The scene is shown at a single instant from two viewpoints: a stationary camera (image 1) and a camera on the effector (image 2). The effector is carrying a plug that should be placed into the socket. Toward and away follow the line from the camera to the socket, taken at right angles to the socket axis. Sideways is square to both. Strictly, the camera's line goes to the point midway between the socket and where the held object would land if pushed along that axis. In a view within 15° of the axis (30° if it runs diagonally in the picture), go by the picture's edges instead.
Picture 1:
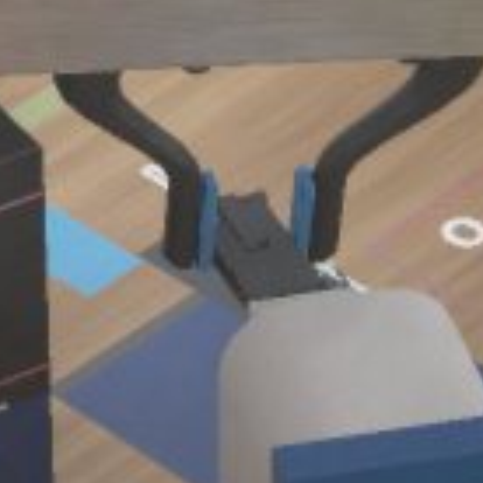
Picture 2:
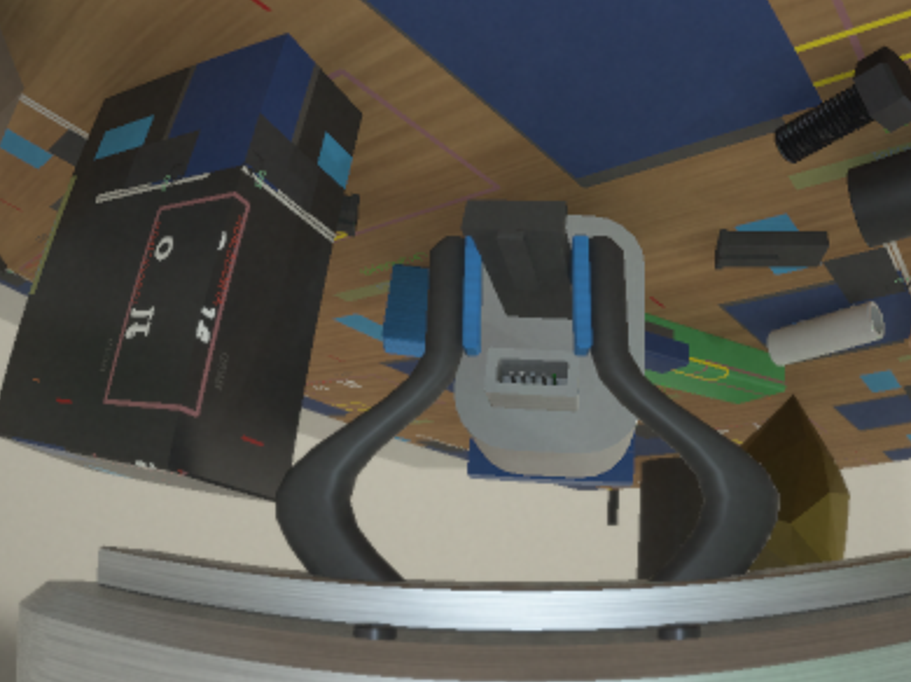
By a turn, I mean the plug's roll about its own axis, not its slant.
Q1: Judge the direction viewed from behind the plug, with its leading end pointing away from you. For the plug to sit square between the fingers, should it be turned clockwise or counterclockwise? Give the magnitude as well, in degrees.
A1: counterclockwise, 8 degrees
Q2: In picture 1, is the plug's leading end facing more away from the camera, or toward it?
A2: toward
